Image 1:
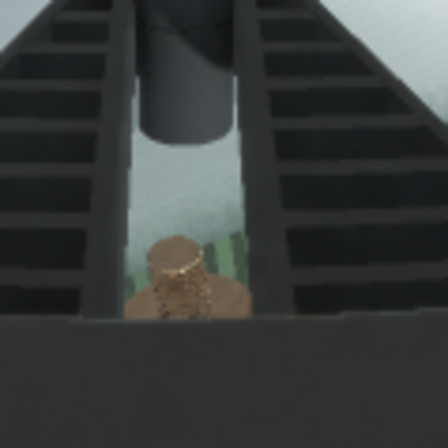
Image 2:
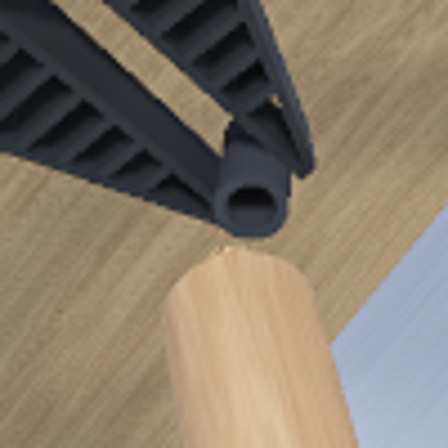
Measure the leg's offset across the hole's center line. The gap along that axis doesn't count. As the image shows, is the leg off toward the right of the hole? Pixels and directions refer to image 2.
No
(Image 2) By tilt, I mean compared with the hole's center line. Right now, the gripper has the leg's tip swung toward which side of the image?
Left
